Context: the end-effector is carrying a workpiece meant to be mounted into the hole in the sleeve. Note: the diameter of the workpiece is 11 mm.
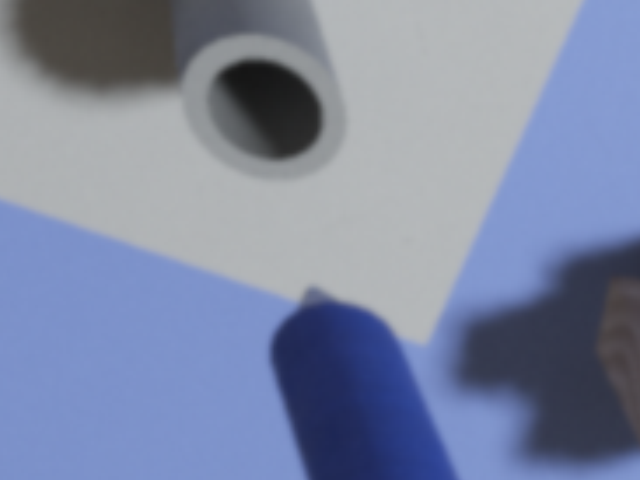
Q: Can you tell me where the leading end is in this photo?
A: [312, 290]
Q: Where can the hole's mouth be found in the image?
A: [266, 110]
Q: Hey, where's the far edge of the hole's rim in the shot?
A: [277, 160]
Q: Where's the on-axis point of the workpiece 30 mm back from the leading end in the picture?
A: [373, 452]
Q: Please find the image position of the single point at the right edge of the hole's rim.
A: [323, 109]
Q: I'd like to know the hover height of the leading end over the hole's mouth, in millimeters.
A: 38.0 mm
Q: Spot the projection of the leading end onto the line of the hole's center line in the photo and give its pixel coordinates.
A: [298, 258]
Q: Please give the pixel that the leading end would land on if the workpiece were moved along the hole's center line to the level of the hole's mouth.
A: [279, 140]
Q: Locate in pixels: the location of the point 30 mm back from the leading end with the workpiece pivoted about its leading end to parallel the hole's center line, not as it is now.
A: [348, 453]
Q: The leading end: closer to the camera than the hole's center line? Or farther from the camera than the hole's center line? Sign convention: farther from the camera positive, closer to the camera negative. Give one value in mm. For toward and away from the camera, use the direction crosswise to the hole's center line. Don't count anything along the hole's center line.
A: 3.3
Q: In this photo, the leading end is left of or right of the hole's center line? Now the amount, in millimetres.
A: right, 0.6 mm
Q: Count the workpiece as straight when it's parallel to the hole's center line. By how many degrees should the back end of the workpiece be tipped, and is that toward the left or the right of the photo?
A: 3°, toward the left.
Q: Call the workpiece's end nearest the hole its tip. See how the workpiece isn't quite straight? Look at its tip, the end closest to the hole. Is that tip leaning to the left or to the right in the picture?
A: Left
